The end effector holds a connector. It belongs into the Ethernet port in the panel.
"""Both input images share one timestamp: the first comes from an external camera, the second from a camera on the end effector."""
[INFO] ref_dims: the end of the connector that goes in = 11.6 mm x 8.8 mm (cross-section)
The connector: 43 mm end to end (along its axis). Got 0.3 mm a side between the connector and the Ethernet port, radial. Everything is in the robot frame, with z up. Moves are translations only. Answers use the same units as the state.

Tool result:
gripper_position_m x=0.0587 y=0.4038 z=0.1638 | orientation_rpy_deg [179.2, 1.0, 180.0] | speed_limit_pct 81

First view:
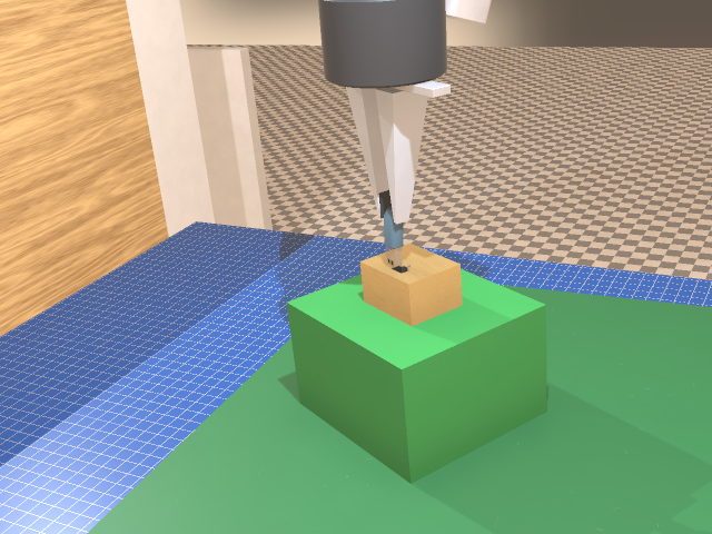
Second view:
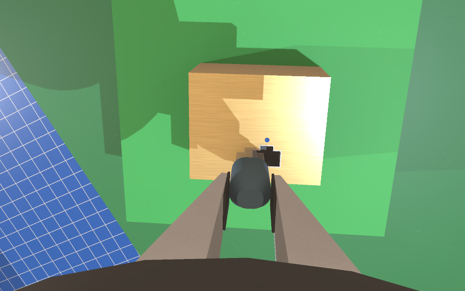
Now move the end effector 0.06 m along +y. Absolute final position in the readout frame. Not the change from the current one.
x=0.0587 y=0.4638 z=0.1638
